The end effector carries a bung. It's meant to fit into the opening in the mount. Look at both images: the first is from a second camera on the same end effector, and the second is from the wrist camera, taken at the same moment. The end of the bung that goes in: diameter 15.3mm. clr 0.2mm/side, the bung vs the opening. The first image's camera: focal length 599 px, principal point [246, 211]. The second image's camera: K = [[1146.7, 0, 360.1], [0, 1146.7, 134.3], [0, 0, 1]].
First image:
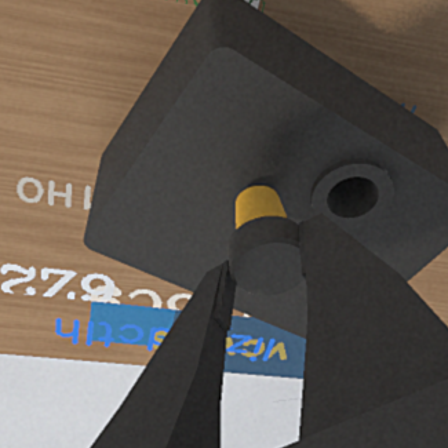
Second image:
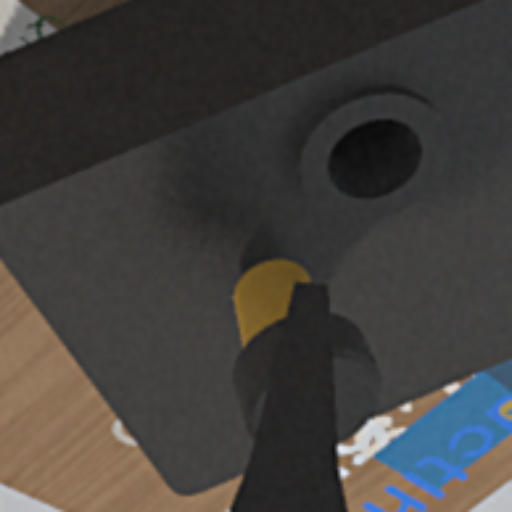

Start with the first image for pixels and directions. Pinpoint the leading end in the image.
[257, 203]

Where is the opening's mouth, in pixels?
[352, 197]

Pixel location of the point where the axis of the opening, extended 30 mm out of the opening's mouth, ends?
[376, 268]

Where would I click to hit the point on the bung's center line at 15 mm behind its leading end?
[264, 238]

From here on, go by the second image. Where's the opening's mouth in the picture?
[375, 159]

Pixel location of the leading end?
[272, 291]

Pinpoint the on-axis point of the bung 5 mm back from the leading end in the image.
[279, 310]

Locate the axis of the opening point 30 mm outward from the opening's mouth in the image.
[432, 283]

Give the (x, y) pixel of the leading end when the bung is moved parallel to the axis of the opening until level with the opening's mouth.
[269, 283]

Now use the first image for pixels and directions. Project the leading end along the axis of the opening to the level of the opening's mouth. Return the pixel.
[256, 199]

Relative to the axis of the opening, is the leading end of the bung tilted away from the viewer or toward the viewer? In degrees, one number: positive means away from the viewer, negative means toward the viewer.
-2

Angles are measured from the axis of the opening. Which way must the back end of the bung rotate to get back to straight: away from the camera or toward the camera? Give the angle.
Toward the camera, 2°

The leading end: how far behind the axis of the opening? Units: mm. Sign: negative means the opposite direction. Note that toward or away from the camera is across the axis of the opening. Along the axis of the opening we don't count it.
-8

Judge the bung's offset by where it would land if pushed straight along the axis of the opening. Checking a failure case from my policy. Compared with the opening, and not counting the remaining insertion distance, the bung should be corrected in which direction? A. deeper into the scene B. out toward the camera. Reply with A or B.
A

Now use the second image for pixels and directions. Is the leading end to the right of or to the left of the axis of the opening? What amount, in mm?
23 mm left
